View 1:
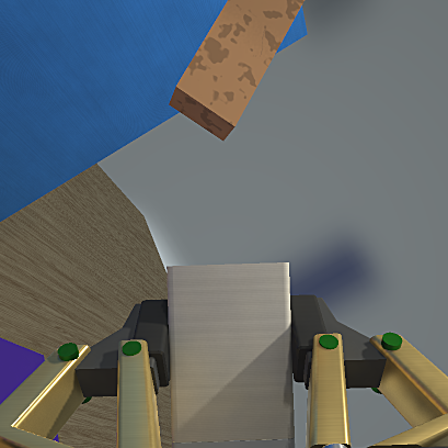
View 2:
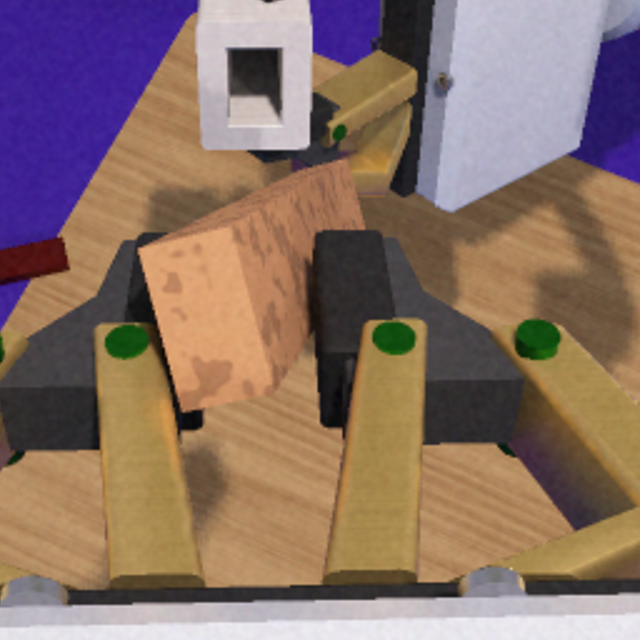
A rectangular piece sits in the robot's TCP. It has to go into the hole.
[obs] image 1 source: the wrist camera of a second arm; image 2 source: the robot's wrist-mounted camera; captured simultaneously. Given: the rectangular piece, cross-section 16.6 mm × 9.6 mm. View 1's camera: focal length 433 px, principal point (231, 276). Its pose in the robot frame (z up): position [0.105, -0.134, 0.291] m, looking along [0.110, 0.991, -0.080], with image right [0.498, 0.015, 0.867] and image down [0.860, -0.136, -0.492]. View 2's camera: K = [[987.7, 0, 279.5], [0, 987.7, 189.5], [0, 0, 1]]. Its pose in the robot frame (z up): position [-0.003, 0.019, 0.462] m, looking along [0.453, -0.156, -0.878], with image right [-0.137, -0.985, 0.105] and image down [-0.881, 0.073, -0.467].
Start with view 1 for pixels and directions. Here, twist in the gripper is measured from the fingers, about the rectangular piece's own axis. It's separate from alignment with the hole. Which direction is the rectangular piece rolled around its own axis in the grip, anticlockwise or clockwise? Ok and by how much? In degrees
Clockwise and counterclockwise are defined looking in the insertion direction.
14.4° anticlockwise

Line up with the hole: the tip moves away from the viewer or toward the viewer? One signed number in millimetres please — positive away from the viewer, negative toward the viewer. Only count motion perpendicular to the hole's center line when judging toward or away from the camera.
14.9

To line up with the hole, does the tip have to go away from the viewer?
Yes

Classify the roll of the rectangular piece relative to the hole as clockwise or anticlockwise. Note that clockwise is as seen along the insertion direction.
Anticlockwise

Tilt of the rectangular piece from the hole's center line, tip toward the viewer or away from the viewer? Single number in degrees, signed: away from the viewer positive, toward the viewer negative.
-12.6

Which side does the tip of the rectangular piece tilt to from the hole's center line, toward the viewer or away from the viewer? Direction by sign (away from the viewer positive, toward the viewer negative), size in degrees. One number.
-12.6
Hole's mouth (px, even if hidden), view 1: (227, 266)
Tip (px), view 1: (201, 115)
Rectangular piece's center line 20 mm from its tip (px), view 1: (236, 54)
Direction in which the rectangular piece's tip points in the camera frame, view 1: [-0.44, 0.87, -0.22]
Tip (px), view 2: (334, 206)
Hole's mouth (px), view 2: (254, 88)
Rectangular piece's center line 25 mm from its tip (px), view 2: (314, 223)
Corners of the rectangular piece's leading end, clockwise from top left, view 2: (299, 170), (347, 158), (368, 242), (321, 253)
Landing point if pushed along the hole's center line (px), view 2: (322, 109)
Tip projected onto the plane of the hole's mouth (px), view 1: (205, 264)
